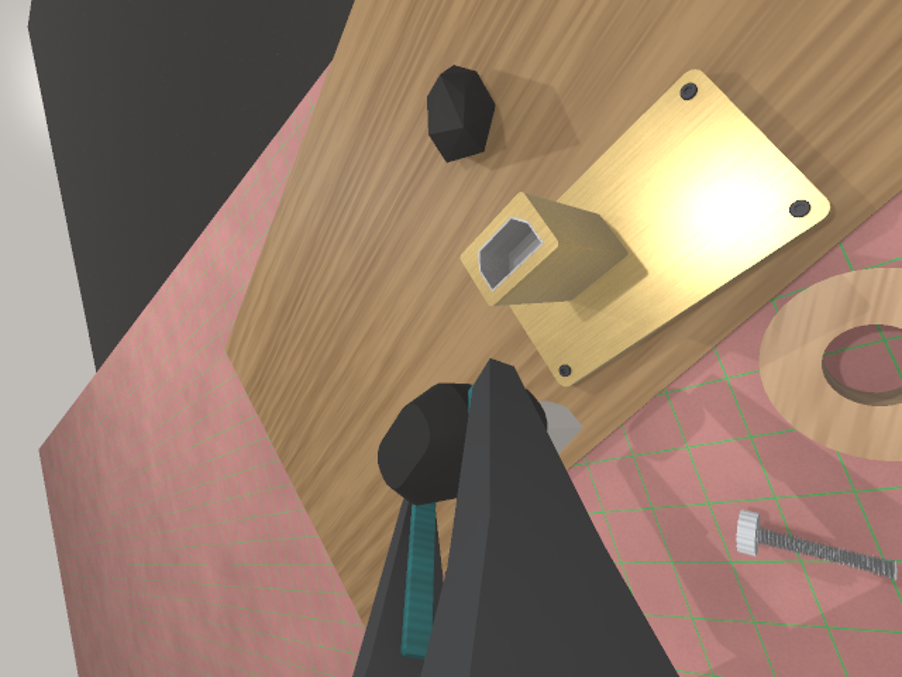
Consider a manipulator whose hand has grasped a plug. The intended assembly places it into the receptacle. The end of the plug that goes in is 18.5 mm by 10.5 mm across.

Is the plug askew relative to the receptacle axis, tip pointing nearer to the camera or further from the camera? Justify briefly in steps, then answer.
Tip at (546, 436)
30 mm back along its center line: (454, 442)
If it were straight, that would be at (468, 476)
The difference has a component of 11.4 px further from the camera
At about 3.94 px/mm, that's 11.4 / 3.94 = 2.9 mm
Its back end leans asin(2.9 / 30) = 6° that way, so its tip points nearer to the camera
Answer: nearer
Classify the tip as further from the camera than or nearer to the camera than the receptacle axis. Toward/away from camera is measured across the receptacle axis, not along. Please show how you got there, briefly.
Tip at (546, 436), receptacle at (505, 251)
Gap along the axis ≈ 8.7 mm
Pushed straight in, it lands at (562, 427)
Its miss has a component of 25.2 px nearer to the camera
Scale that way ≈ 3.36 px/mm
Offset = 25.2 / 3.36 = 7.5 mm
Answer: nearer
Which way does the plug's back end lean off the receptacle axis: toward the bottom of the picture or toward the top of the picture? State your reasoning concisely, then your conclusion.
Tip at (546, 436)
30 mm back along its center line: (454, 442)
If it were straight, that would be at (468, 476)
The difference has a component of 32.7 px toward the top of the picture
At about 5.24 px/mm, that's 32.7 / 5.24 = 6.2 mm
Its back end leans asin(6.2 / 30) = 12° that way, so its tip points toward the bottom of the picture
Answer: up
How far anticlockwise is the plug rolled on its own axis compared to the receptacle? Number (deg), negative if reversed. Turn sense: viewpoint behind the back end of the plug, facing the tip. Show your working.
Across its tip, its midline runs from (533, 419) to (559, 453)
Matched to the receptacle, that would run from (537, 416) to (555, 457)
So it's rolled about 16° anticlockwise
Answer: 16
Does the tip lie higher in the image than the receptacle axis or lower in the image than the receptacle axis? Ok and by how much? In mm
lower, 47.7 mm
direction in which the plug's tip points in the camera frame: [0.74, 0.10, 0.67]
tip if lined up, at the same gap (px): (486, 249)
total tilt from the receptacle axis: 13 deg
